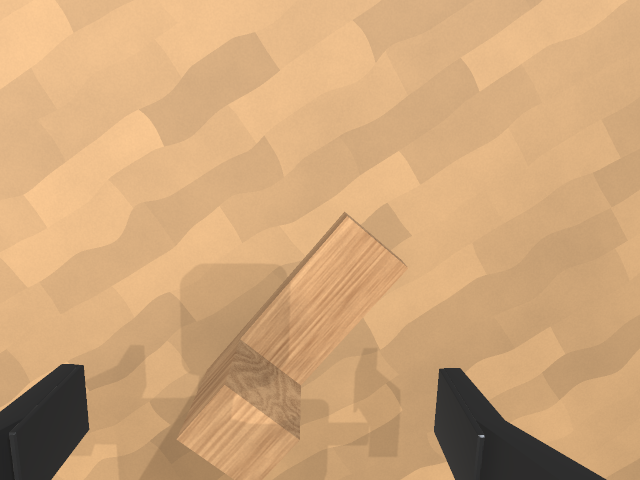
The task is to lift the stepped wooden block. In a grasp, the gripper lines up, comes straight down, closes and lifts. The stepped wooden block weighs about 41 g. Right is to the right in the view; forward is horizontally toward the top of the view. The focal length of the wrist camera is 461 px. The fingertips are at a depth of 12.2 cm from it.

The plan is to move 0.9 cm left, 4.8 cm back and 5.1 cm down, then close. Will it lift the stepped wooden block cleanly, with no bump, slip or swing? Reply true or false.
false

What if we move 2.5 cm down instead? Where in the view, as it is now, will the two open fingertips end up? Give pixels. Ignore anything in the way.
(124, 354) and (414, 357)

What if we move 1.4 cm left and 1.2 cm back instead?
(39, 437) and (383, 439)

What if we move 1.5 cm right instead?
(143, 396) and (490, 399)

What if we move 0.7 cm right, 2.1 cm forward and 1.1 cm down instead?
(124, 306) and (454, 310)

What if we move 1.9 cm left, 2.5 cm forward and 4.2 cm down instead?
(80, 264) and (352, 269)

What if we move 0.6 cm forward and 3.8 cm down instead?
(137, 320) and (406, 323)

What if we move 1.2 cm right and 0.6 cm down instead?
(140, 385) and (472, 388)
